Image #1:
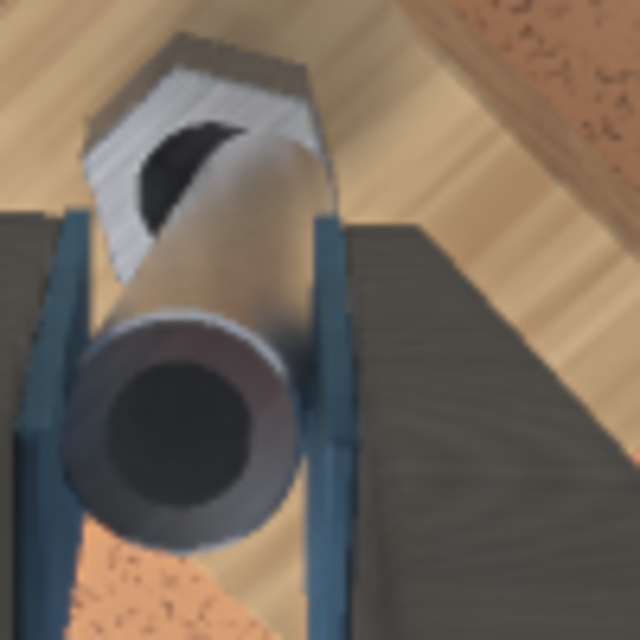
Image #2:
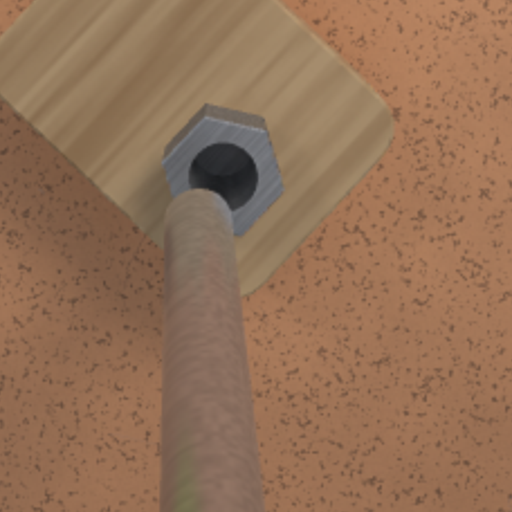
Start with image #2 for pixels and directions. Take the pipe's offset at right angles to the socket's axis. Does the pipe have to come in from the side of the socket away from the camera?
Yes
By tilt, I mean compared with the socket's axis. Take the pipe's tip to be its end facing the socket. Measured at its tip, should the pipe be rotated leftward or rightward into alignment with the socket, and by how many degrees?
Rightward, 3°
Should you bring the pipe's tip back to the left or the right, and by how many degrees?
The right, 3°
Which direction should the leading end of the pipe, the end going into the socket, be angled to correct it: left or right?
right
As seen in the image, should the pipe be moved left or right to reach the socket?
Right
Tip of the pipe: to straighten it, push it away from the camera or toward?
Away
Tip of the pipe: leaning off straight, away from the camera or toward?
Toward
